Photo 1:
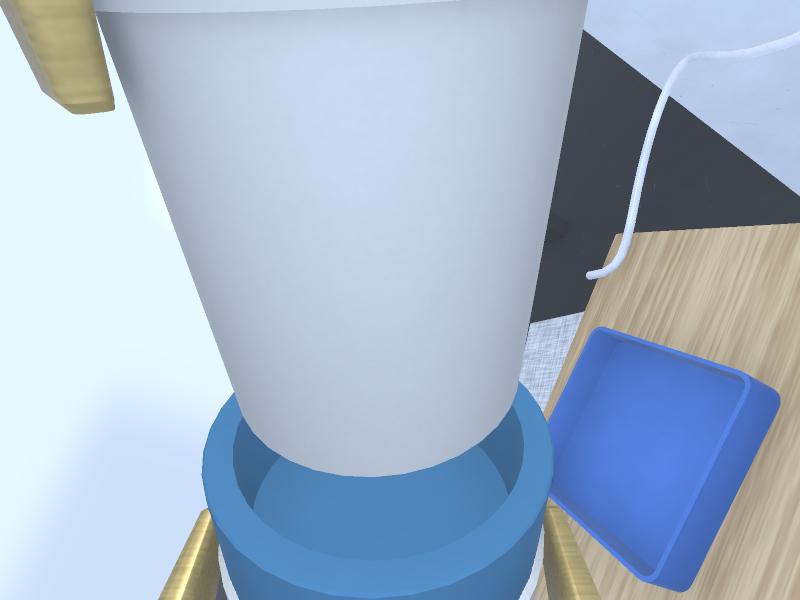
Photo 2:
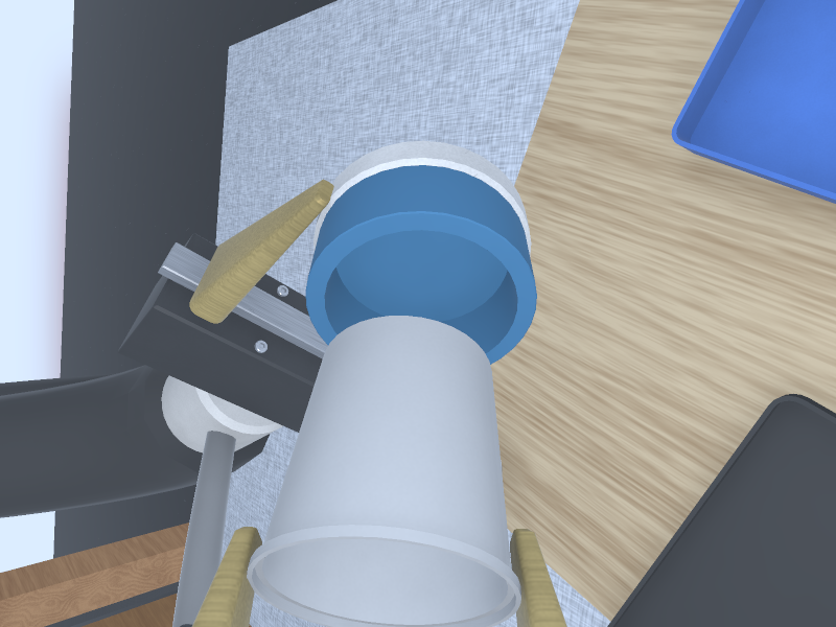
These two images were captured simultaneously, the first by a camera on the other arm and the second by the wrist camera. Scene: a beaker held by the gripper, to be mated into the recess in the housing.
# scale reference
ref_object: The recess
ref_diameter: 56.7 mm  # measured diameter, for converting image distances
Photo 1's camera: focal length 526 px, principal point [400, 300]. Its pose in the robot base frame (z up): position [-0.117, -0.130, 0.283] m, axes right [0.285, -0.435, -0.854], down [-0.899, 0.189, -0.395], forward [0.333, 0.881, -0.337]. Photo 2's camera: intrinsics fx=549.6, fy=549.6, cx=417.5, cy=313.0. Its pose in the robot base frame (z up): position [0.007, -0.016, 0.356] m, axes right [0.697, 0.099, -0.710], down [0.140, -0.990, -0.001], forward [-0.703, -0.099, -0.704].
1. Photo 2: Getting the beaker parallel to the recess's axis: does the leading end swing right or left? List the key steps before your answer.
Leading end at [406, 375]
50 mm back along its center line: [387, 562]
If it were straight, that would be at [399, 561]
The difference has a component of 12.1 px left
At about 4.79 px/mm, that's 12.1 / 4.79 = 2.5 mm
Its tail end leans asin(2.5 / 50) = 3° that way, so its leading end points right
Answer: left
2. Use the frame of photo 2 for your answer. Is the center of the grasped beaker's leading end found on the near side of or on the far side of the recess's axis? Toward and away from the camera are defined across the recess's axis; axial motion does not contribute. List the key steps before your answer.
Photo 2: leading end at [406, 375], recess at [420, 309]
Photo 1: leading end at [378, 362], recess at [379, 426]
Let g be the gap along the axis, d the offset away from photo 2's camera, and s the offset to the right in photo 2
s ≈ -3.4 mm
In photo 2 it looks 18.2 mm out along the axis: 0.69 g + 0.73 d + 0.01 s = 18.2
In photo 1 it looks 10.5 mm out along the axis: 0.71 g - 0.58 d + 0.41 s = 10.5
Solving: g = 21.0 mm, d = 5.2 mm
Answer: far side
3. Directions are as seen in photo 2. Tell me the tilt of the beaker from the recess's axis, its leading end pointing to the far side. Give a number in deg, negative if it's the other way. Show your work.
If it were straight, the beaker would be seen about 50° from end-on
It's seen about 51° from end-on
Its tail end leans 51 - 50 = 1° to the far side, so its leading end points to the near side
Answer: -1
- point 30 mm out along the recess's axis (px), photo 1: [374, 297]
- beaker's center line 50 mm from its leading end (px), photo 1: [351, 31]
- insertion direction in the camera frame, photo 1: [0.01, 0.85, 0.52]
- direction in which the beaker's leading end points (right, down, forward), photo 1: [0.04, 0.83, 0.56]
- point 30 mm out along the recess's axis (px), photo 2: [419, 390]
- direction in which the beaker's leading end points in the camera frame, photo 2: [0.07, -0.70, 0.71]
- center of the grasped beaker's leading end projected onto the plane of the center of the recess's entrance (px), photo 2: [409, 321]
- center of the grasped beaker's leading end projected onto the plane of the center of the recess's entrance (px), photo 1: [381, 450]
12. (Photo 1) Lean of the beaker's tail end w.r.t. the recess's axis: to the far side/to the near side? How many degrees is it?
near side, 2°
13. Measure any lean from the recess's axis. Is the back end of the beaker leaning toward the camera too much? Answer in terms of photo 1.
Yes
